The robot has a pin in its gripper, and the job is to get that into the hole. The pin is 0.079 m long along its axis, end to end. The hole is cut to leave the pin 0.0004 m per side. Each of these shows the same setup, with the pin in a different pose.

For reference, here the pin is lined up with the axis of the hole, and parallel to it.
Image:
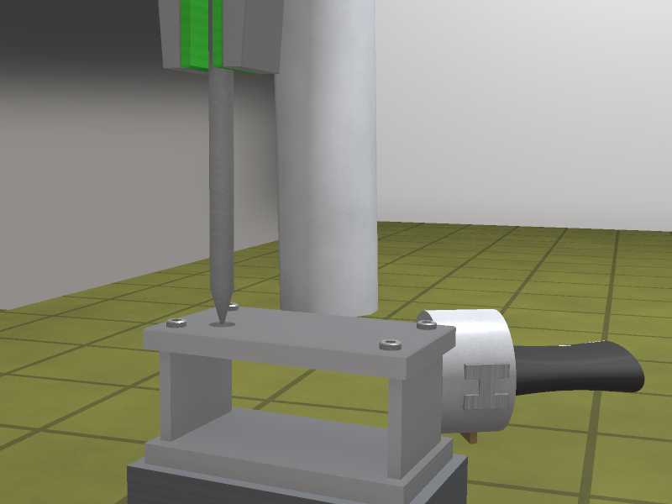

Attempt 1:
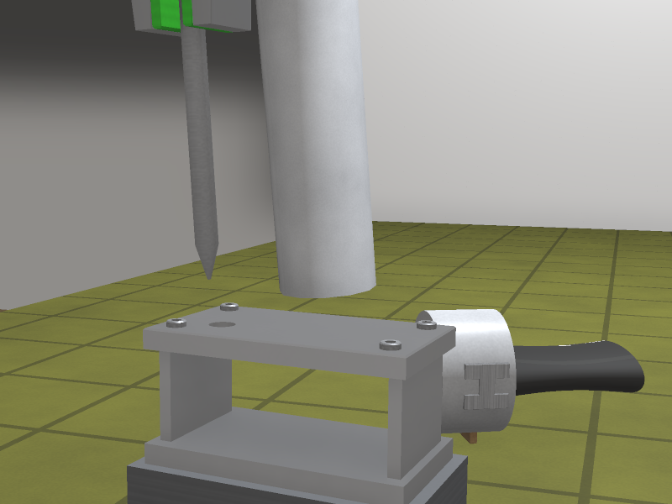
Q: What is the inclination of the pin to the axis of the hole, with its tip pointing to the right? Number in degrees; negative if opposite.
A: 3

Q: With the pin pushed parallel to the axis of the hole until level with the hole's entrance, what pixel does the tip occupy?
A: (209, 319)

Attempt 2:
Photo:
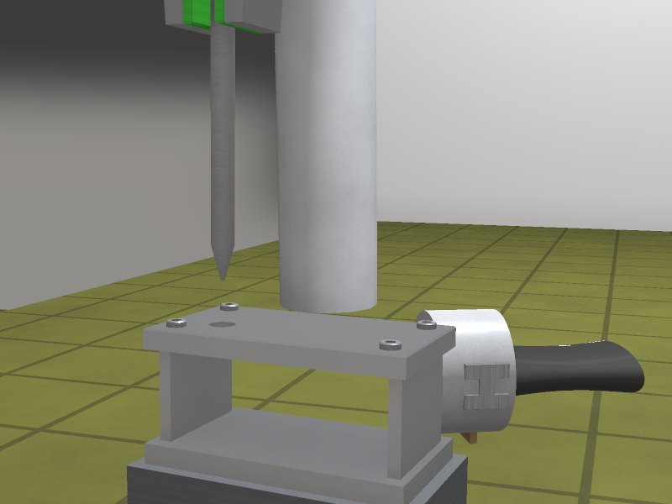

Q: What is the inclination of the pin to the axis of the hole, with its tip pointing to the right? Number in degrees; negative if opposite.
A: 0

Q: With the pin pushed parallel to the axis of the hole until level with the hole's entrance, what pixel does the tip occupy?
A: (222, 321)

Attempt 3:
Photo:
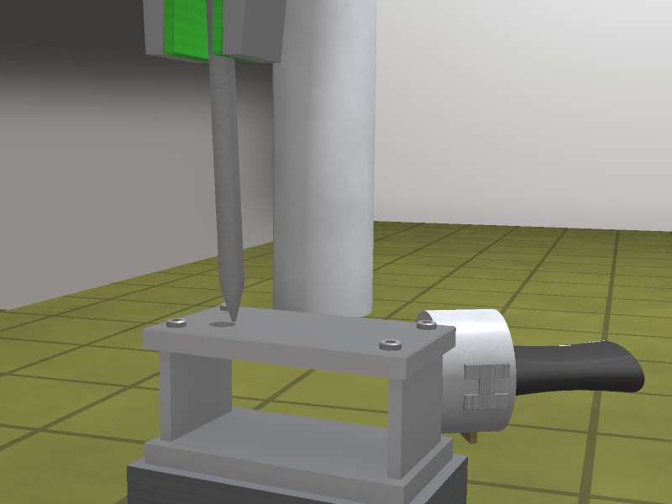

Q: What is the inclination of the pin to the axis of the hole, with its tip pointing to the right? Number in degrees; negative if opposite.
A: 2

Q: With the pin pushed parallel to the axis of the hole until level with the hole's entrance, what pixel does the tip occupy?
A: (233, 331)

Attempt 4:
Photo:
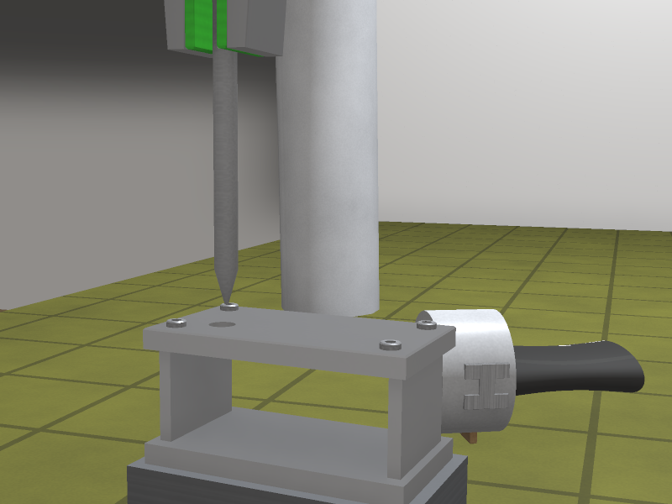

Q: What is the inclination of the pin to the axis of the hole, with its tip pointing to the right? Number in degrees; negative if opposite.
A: 0

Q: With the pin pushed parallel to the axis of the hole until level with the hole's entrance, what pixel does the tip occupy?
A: (226, 322)

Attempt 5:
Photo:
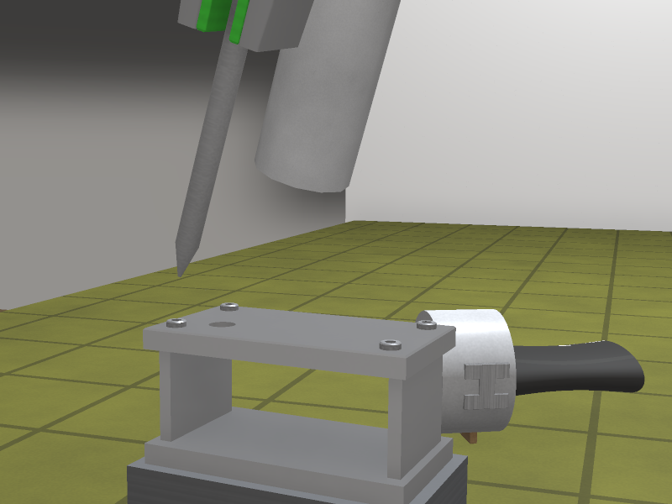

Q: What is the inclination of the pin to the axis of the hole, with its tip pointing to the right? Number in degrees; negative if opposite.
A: -13

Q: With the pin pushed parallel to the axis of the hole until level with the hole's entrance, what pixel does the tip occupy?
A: (179, 321)

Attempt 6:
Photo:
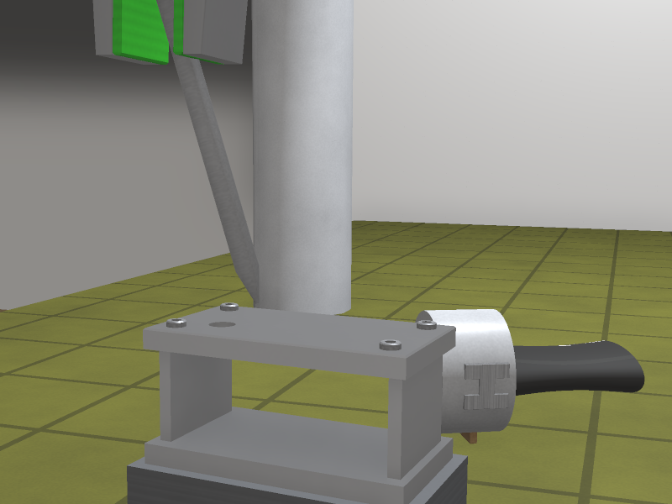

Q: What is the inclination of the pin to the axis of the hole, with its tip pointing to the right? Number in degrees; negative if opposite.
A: 16

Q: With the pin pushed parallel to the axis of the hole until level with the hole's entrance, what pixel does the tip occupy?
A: (257, 326)

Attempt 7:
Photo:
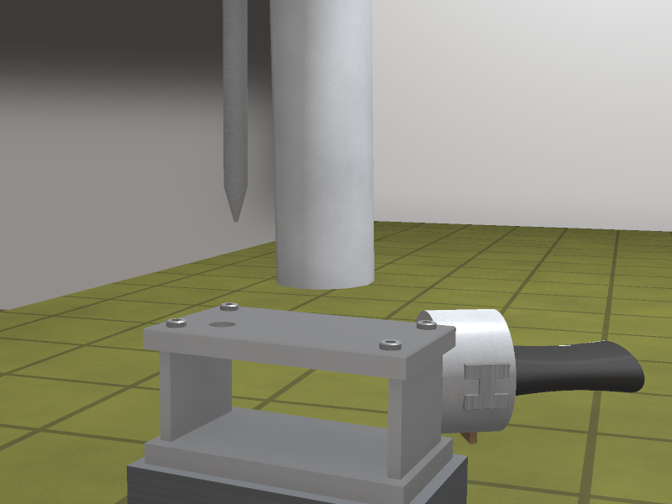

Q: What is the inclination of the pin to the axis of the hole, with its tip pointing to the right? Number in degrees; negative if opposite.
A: 0

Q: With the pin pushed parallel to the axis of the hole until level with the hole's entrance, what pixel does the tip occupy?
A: (236, 321)
